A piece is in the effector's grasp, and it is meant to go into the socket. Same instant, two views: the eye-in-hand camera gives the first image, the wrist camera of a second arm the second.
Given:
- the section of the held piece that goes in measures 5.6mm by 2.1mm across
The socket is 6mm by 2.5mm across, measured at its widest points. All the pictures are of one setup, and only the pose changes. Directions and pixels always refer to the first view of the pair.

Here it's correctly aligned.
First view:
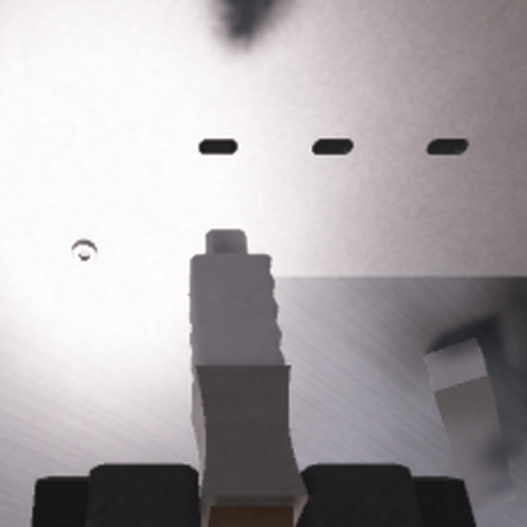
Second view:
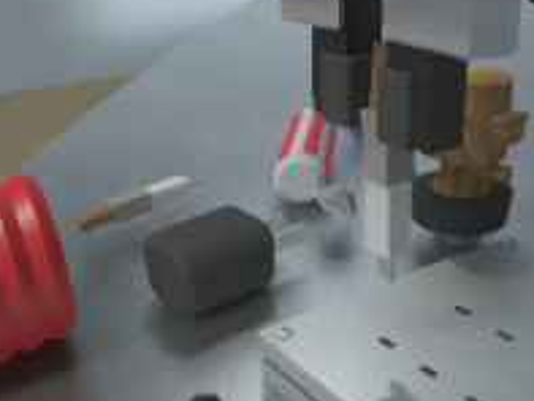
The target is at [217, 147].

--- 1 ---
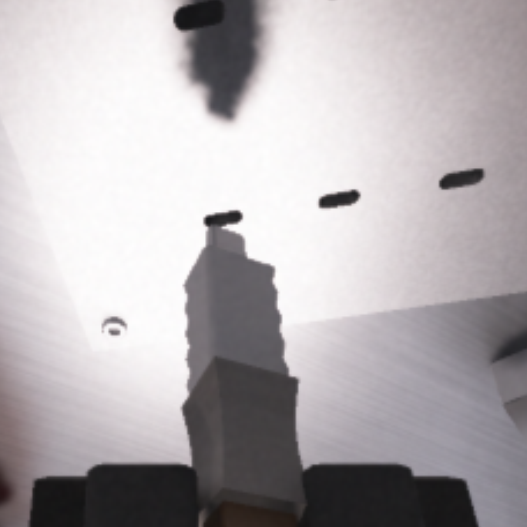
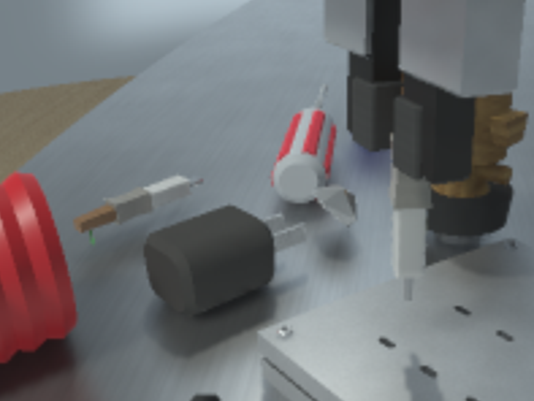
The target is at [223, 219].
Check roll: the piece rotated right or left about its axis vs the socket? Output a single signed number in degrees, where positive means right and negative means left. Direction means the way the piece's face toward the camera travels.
31

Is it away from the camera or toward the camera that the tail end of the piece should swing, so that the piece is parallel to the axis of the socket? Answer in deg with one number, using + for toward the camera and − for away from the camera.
0

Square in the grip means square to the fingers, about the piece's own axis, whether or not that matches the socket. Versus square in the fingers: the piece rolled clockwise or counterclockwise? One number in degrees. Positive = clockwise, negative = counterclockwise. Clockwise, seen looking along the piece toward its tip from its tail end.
20

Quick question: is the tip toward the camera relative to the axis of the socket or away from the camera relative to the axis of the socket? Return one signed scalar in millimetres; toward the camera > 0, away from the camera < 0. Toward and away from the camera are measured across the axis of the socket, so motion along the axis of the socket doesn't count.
6

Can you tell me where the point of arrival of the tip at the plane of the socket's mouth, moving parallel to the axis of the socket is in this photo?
[220, 179]
